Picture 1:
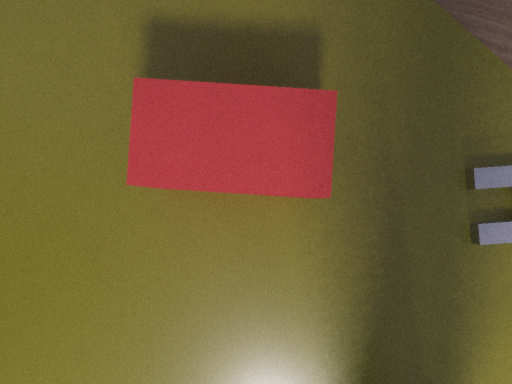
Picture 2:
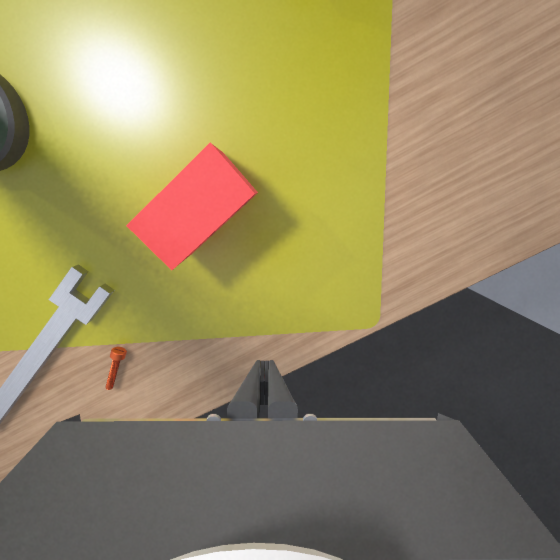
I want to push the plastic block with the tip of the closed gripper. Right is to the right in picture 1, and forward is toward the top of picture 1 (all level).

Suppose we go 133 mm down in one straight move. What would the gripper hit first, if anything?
Nothing
